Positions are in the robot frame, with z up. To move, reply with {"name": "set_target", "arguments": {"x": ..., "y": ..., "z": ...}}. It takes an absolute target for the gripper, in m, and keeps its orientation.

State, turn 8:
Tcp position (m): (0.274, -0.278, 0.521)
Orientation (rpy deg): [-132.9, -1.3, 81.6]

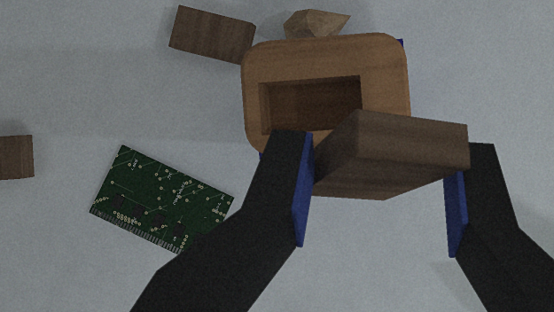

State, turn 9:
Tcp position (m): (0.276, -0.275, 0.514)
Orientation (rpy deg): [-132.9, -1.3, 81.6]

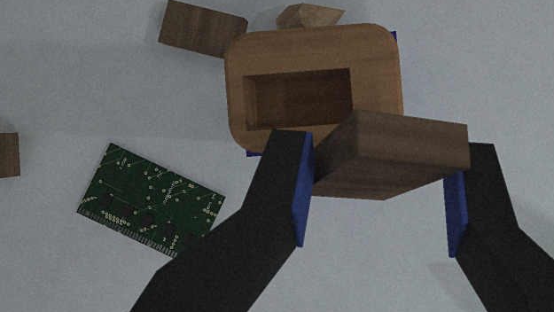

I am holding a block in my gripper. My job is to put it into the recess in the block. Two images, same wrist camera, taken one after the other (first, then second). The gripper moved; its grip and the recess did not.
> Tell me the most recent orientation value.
[-132.9, -1.3, 81.6]
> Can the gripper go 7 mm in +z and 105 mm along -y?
{"name": "set_target", "arguments": {"x": 0.276, "y": -0.380, "z": 0.521}}
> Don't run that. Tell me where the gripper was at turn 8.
(0.274, -0.278, 0.521)
